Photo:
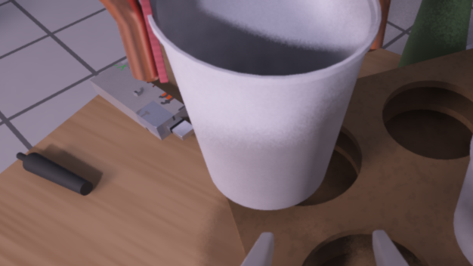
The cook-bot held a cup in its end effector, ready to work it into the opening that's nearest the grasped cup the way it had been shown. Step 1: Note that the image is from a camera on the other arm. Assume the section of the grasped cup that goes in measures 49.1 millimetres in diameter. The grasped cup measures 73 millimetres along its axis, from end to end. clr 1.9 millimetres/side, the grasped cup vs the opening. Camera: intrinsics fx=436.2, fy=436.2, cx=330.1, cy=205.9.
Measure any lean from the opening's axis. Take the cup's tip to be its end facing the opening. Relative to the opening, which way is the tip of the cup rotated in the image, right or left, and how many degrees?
Left, 6 degrees
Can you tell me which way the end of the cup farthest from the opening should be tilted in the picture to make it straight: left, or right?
Left
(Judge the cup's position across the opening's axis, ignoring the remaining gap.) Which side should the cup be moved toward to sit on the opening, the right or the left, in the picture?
right
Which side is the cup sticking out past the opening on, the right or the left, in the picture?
left
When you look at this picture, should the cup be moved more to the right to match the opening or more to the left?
right
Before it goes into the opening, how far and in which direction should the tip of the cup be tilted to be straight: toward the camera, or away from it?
2° toward the camera
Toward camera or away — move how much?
7 mm away from the camera.
